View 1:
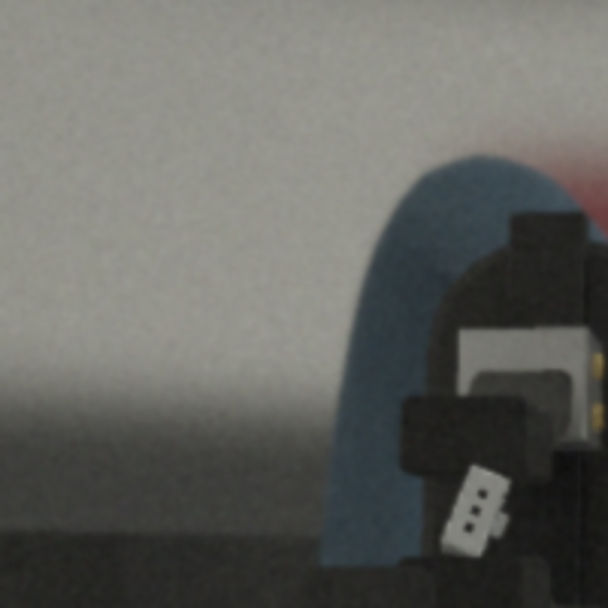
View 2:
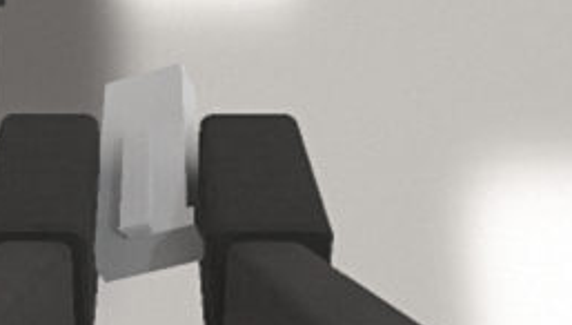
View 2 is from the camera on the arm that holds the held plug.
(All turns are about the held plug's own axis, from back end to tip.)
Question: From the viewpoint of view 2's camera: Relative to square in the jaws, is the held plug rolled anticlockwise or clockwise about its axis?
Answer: anticlockwise
